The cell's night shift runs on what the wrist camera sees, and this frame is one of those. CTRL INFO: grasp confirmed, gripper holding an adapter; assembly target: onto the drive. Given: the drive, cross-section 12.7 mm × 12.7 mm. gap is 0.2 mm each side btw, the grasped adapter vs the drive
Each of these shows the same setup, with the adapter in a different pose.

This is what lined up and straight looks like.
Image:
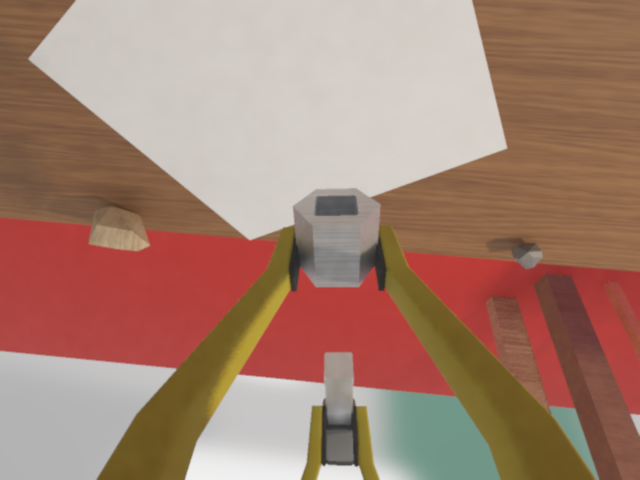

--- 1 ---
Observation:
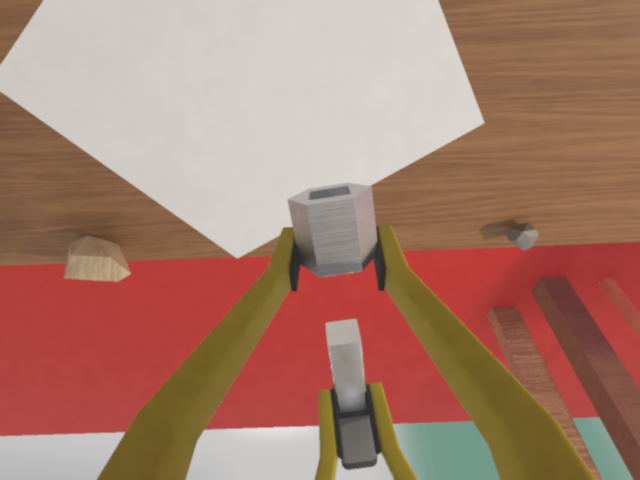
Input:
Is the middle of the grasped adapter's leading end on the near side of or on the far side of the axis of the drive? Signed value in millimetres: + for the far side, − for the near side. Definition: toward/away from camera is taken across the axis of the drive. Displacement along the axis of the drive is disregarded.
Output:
0.6
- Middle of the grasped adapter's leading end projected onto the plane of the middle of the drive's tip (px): (347, 330)

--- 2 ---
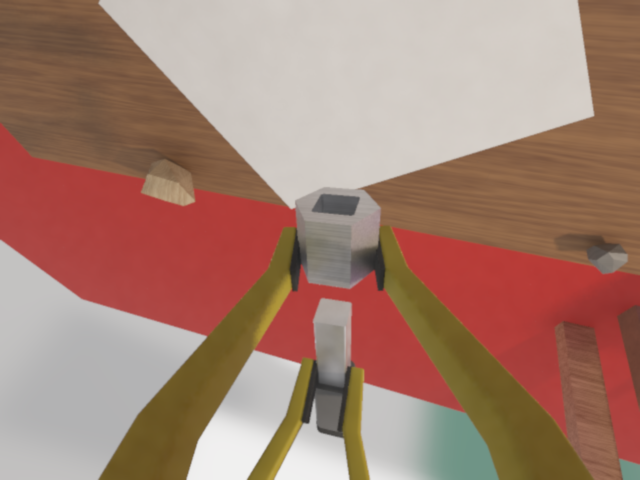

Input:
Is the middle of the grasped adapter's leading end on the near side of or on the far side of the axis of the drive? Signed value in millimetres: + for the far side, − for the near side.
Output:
0.3
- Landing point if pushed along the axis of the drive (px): (337, 311)

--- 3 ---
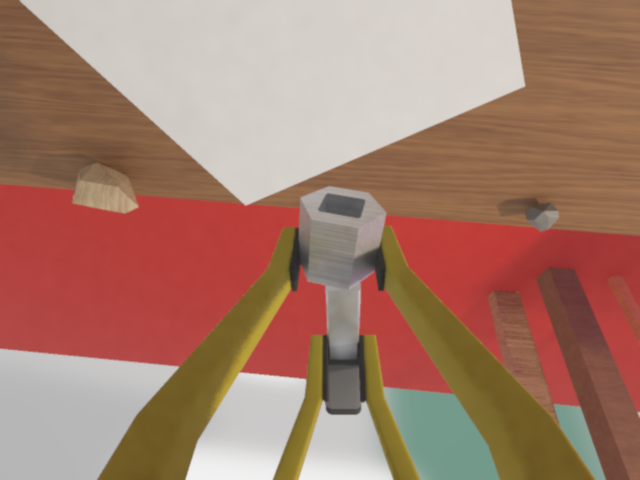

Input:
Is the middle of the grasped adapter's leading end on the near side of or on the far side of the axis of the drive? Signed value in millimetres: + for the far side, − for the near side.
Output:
-3.3
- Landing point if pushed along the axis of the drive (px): (335, 284)

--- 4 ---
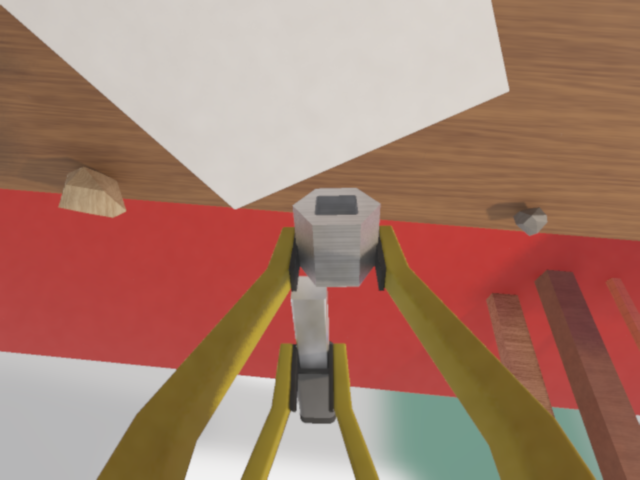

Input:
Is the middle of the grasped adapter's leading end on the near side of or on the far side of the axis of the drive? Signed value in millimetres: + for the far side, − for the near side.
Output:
-0.7
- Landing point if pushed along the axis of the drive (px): (337, 287)

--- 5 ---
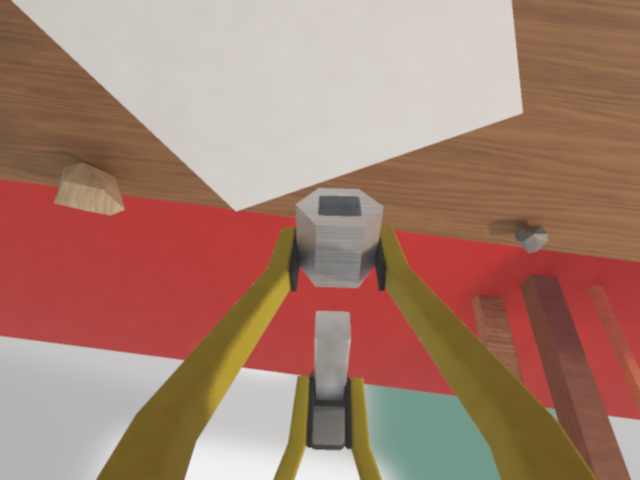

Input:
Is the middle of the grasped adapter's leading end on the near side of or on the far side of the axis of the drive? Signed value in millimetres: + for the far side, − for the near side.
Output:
9.2
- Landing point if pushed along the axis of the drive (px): (334, 305)

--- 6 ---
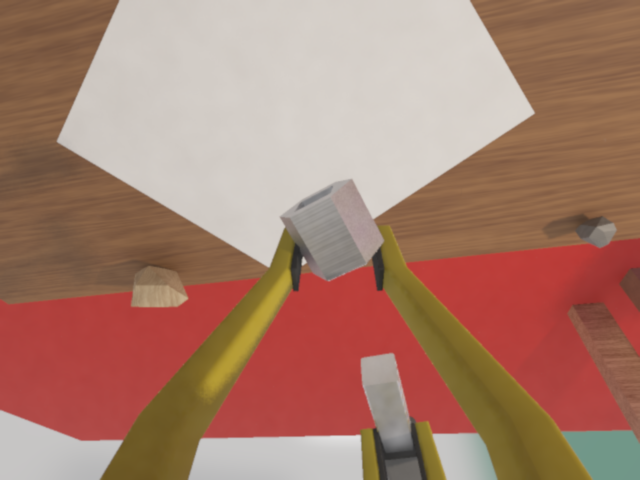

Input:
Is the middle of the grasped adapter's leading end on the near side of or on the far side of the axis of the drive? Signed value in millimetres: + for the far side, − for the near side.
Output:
11.8
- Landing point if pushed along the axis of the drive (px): (372, 345)

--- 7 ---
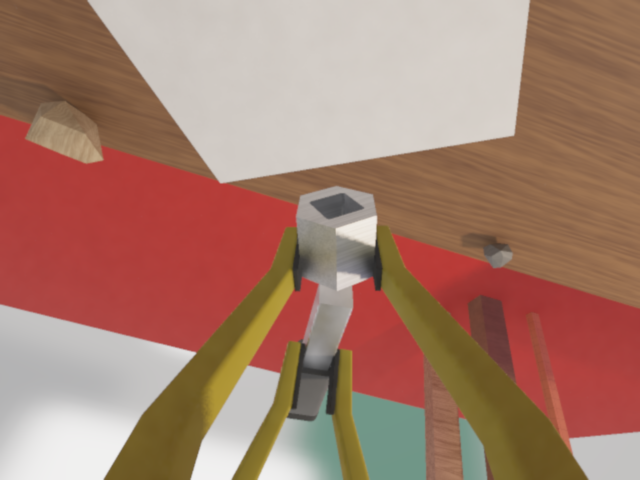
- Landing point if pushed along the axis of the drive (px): (328, 291)
